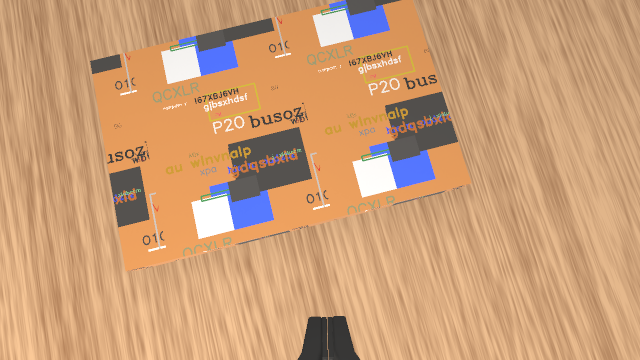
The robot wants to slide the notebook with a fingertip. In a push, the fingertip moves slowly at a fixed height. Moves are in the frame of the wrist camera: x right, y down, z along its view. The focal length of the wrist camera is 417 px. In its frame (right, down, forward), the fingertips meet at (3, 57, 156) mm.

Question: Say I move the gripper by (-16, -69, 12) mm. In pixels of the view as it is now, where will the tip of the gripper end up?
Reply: (287, 151)

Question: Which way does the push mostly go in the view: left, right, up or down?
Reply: up

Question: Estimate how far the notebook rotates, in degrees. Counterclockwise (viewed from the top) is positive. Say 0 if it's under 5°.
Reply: 0
